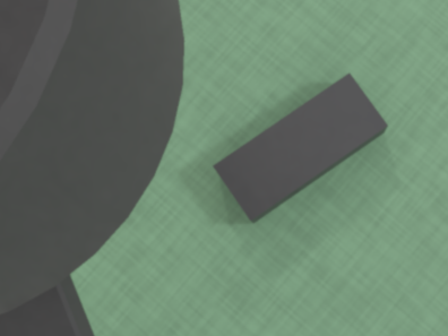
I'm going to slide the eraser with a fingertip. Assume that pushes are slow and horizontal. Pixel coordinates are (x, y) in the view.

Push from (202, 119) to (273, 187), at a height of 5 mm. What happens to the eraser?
It slides, and turns counterclockwise by about 35° (seen from above).
